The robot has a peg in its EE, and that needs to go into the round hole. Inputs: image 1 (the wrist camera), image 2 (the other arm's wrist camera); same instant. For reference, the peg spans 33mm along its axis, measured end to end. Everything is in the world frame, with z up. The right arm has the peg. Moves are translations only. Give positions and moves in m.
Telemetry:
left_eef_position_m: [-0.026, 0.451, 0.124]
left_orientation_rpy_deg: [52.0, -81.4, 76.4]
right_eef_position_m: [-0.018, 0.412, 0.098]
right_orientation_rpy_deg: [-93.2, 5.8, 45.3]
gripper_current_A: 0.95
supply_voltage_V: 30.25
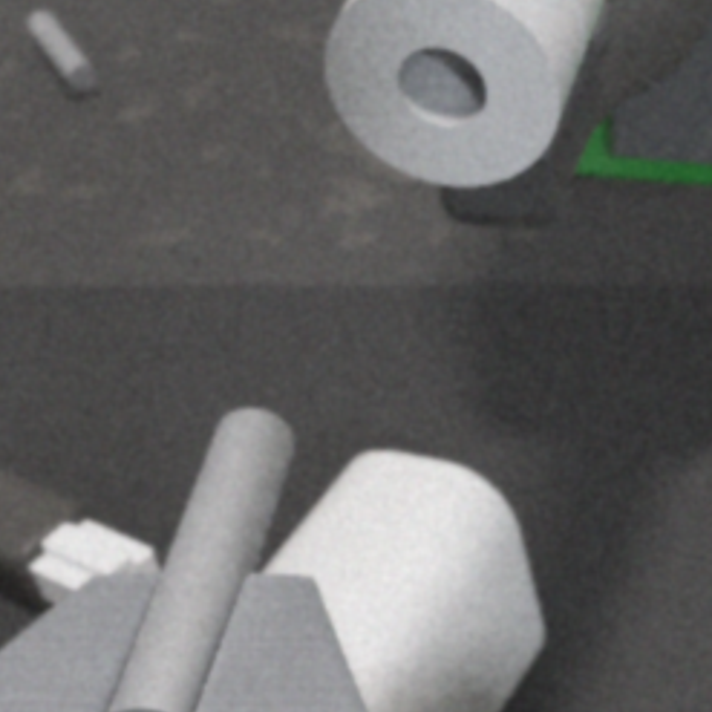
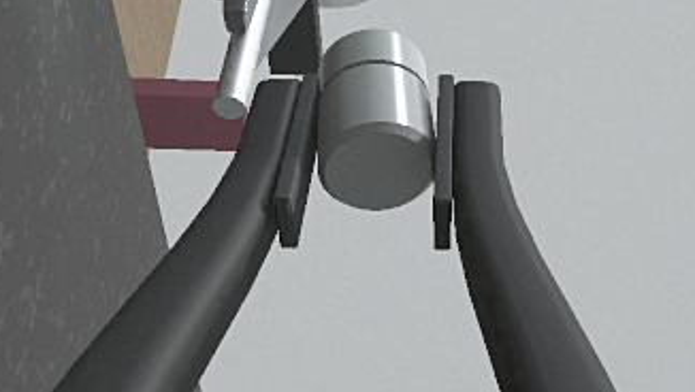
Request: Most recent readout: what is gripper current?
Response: 0.95 A
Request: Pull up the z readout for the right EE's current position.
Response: 0.098 m
